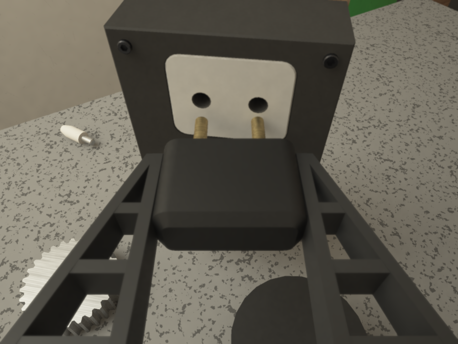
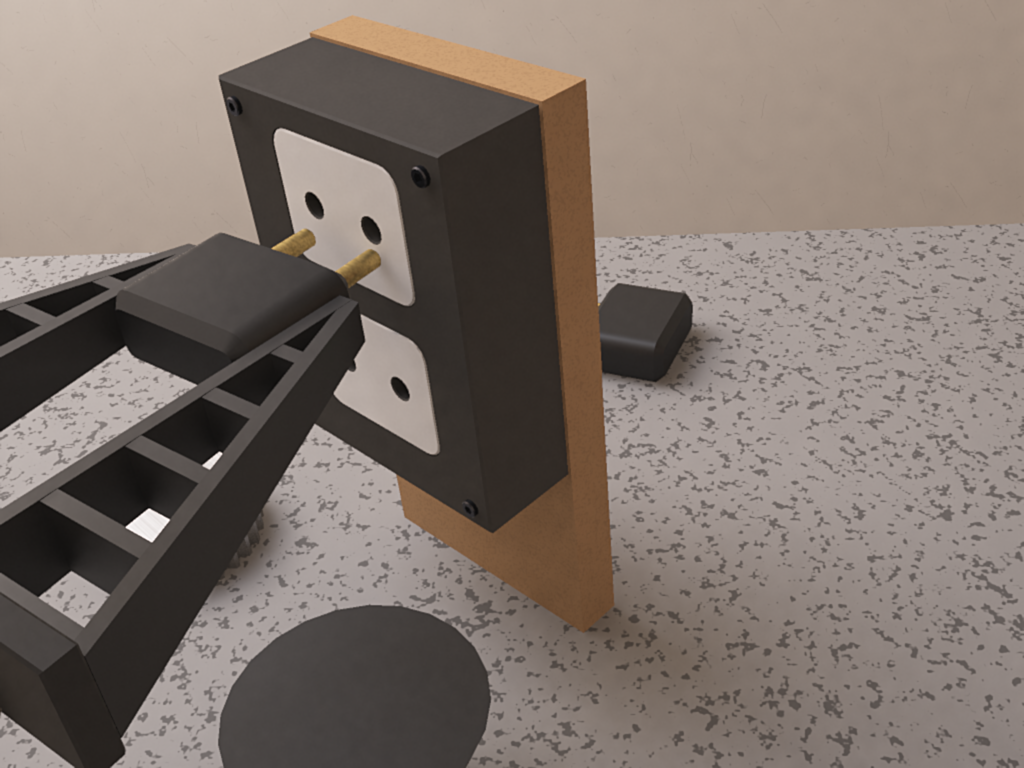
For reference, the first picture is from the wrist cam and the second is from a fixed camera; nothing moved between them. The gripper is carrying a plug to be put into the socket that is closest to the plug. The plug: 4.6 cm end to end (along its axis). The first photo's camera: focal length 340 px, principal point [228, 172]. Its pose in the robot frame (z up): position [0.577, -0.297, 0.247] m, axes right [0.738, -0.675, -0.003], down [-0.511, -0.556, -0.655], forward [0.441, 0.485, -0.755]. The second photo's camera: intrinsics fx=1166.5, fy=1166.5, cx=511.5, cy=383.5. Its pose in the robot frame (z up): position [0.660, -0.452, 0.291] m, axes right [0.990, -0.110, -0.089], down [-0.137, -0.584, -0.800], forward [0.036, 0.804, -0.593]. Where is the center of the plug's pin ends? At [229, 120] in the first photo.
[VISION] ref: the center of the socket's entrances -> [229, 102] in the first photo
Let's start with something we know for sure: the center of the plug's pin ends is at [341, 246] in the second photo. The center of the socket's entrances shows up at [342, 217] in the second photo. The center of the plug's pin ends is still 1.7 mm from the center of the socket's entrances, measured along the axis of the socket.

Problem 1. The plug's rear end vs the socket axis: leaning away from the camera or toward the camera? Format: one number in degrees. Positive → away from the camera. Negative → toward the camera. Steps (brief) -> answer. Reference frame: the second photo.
Tip at [341, 246]
30 mm back along its center line: [238, 314]
If it were straight, that would be at [226, 308]
The difference has a component of 7.1 px toward the camera
At about 2.02 px/mm, that's 7.1 / 2.02 = 3.5 mm
Its rear end leans asin(3.5 / 30) = 7° that way, so its tip points away from the camera
So: -7
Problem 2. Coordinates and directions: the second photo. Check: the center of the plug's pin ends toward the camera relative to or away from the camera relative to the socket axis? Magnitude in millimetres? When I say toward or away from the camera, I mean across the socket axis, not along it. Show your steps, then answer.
The second photo: tip at [341, 246], socket at [342, 217]
The first photo: tip at [229, 120], socket at [229, 102]
Let g be the gap along the axis, d the offset away from the second photo's camera, and s the offset downward in the second photo
s ≈ 5.3 mm
In the second photo it looks 3.0 mm out along the axis: 0.87 g + 0.5 d - 0.01 s = 3.0
In the first photo it looks 1.3 mm across the axis (right is positive): -0.74 d + 0.68 s = 1.3
Solving: g = 1.7 mm, d = 3.1 mm
So: 3.1 mm away
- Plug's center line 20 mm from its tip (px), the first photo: [229, 163]
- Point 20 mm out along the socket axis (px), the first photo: [220, 145]
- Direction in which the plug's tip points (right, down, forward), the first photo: [0.00, -0.75, 0.66]
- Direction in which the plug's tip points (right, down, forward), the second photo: [0.59, -0.52, 0.62]
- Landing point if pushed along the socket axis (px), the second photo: [347, 243]
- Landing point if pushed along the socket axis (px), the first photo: [230, 117]
